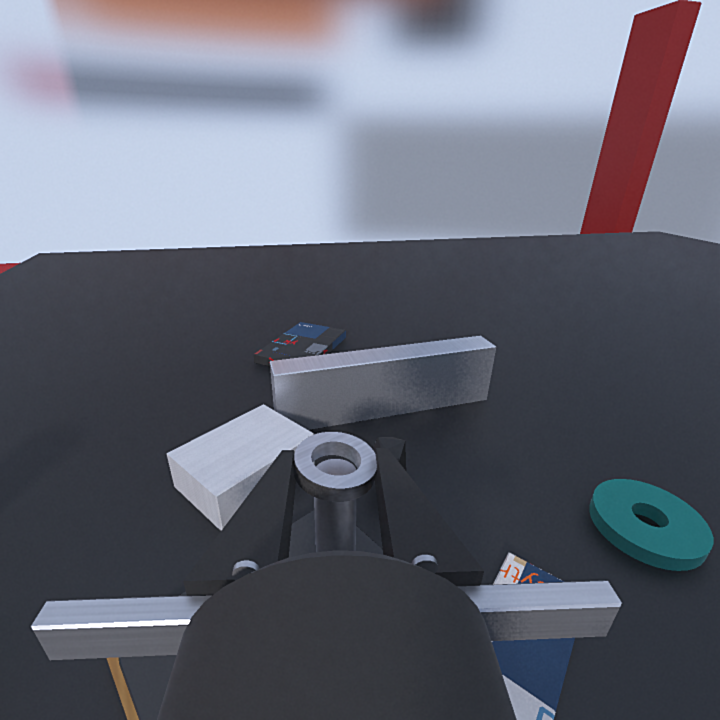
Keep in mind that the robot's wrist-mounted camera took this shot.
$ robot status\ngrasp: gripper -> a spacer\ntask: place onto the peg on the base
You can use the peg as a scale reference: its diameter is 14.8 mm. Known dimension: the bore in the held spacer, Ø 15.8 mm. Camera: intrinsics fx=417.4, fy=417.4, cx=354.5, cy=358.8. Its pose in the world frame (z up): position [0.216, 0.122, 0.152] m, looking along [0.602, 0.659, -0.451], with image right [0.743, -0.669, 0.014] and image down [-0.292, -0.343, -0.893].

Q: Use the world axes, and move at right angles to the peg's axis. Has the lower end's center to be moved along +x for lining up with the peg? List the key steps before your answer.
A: Move right ≈ 0.2 mm, along [0.78, -0.63, 0.00]
Move farther from the camera ≈ 4.1 mm, along [0.63, 0.78, 0.00]
x: 0.2 × 0.78 + 4.1 × 0.63 = 2.7 mm
=> Yes
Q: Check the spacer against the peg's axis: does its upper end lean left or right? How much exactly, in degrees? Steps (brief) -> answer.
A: Lower end at (334,471)
10 mm back along its center line: (337,446)
If it were straight, that would be at (334,446)
The difference has a component of 3.7 px right
At about 3.25 px/mm, that's 3.7 / 3.25 = 1.1 mm
Its upper end leans asin(1.1 / 10) = 6° that way, so its lower end points left
=> Right, 6 deg
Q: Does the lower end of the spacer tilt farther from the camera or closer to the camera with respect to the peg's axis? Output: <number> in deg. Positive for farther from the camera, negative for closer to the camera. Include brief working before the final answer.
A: Lower end at (334,471)
10 mm back along its center line: (337,446)
If it were straight, that would be at (334,446)
The difference has a component of 0.3 px closer to the camera
At about 2.07 px/mm, that's 0.3 / 2.07 = 0.1 mm
Its upper end leans asin(0.1 / 10) = 1° that way, so its lower end points farther from the camera
=> 1
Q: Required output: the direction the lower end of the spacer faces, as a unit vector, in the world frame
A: [-0.08, 0.08, -0.99]
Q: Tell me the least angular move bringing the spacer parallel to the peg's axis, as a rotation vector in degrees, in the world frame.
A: [-5, -5, 0]
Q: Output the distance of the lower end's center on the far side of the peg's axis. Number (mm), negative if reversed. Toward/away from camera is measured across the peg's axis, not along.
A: -4.1
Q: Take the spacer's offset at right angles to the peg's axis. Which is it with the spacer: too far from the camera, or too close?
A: Too close to the camera, 4.1 mm.
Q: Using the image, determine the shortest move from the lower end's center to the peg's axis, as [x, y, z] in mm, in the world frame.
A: [2.8, 3.1, 0.0]
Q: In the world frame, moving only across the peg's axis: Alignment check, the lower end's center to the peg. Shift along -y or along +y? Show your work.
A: Move right ≈ 0.2 mm, along [0.78, -0.63, 0.00]
Move farther from the camera ≈ 4.1 mm, along [0.63, 0.78, 0.00]
y: 0.2 × -0.63 + 4.1 × 0.78 = 3.1 mm
=> +y
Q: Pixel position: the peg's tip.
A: (335,473)
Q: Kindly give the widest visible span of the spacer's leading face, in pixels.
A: 82 px
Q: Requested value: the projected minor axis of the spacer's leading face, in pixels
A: 57 px
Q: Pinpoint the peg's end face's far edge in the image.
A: (334,458)
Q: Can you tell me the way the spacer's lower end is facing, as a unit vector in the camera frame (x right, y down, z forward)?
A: [-0.13, 0.88, 0.45]
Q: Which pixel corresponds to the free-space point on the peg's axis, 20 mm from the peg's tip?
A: (334,424)
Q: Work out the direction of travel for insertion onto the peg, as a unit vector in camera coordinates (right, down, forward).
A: [-0.01, 0.89, 0.45]
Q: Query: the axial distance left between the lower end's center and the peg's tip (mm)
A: 4.6 mm
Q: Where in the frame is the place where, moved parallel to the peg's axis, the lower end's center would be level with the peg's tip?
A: (334,482)
